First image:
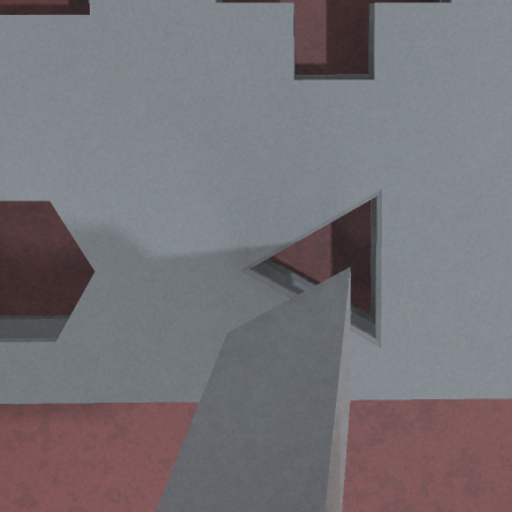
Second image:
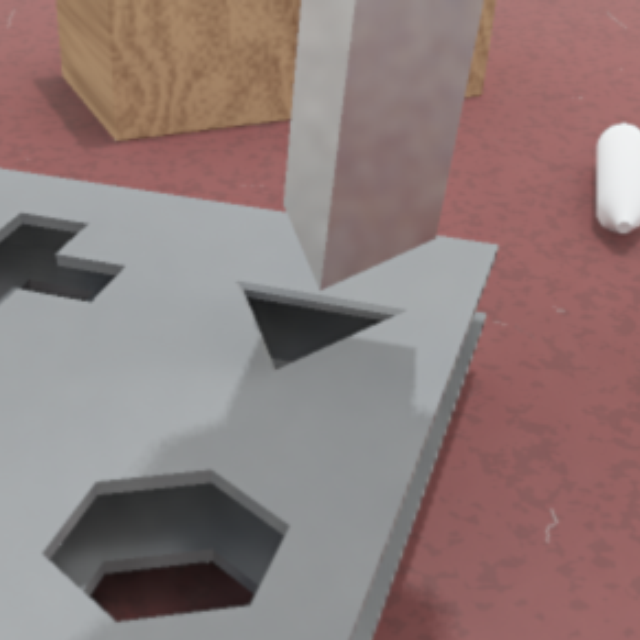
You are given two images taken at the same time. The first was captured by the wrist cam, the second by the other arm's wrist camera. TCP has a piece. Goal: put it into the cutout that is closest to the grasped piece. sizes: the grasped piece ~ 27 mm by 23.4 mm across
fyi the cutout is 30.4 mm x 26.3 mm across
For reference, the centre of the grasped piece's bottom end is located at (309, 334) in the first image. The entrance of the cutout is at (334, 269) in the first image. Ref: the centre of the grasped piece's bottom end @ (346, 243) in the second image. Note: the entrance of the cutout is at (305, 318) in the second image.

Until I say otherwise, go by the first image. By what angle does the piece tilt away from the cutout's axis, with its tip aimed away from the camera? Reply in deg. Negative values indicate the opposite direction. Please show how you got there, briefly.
Tip at (309, 334)
50 mm back along its center line: (282, 471)
If it were straight, that would be at (310, 449)
The difference has a component of 22.0 px farther from the camera
At about 6.74 px/mm, that's 22.0 / 6.74 = 3.3 mm
Its tail end leans asin(3.3 / 50) = 4° that way, so its tip points closer to the camera
Final answer: -4
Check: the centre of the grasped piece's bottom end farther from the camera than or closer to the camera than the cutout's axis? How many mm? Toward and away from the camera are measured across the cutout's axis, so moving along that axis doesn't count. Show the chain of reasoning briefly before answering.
The first image: tip at (309, 334), cutout at (334, 269)
The second image: tip at (346, 243), cutout at (305, 318)
Let g be the gap along the axis, d the offset away from the first image's camera, and s the offset to the right in the first image
s ≈ -5.6 mm
In the first image it looks 11.5 mm out along the axis: 0.26 g + 0.97 d + 0.05 s = 11.5
In the second image it looks 12.5 mm out along the axis: 0.88 g - 0.1 d + 0.47 s = 12.5
Solving: g = 18.0 mm, d = 7.3 mm
Final answer: Farther, 7.3 mm
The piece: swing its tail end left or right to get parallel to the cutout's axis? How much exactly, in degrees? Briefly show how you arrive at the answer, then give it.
Tip at (309, 334)
50 mm back along its center line: (282, 471)
If it were straight, that would be at (310, 449)
The difference has a component of 29.1 px left
At about 7.15 px/mm, that's 29.1 / 7.15 = 4.1 mm
Its tail end leans asin(4.1 / 50) = 5° that way, so its tip points right
Final answer: Right, 5°
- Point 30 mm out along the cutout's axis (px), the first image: (338, 313)
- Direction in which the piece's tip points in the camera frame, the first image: [0.05, -0.22, 0.97]
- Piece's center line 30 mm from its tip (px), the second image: (371, 60)
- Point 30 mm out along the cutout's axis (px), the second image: (314, 155)
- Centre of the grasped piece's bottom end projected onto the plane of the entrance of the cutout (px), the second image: (338, 339)
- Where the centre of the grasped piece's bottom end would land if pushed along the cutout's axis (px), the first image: (309, 306)
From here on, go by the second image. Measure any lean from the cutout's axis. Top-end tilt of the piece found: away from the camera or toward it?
The top end is tilted 5° toward the camera.
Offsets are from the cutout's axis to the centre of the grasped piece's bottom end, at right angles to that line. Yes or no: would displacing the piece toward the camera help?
No
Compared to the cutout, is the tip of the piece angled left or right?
Left.
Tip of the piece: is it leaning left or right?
Left.
